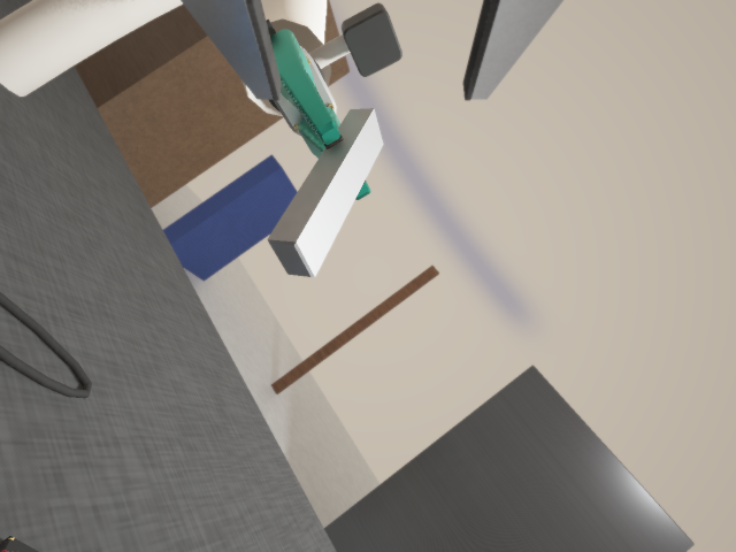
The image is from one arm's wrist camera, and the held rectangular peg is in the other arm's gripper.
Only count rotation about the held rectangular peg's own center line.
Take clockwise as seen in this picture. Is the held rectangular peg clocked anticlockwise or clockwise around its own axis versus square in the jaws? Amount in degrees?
Clockwise, 11°

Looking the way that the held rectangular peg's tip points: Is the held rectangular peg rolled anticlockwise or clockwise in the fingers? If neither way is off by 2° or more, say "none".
Anticlockwise
